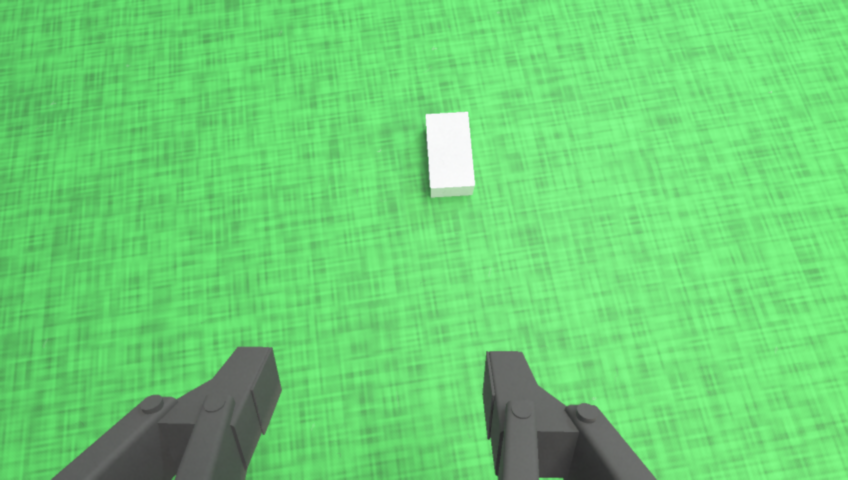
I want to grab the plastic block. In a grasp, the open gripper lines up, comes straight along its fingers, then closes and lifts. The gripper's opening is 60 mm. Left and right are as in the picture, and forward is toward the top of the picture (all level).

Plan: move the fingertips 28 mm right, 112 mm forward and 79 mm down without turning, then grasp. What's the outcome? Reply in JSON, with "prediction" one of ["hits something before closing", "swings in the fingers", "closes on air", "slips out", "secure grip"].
{"prediction": "closes on air"}

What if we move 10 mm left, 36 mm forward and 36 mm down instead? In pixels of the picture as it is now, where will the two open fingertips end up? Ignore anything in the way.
(292, 273) and (444, 275)

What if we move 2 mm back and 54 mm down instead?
(321, 372) and (469, 374)

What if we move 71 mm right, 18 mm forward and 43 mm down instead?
(496, 321) and (651, 324)

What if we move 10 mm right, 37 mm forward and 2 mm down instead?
(320, 247) and (509, 249)
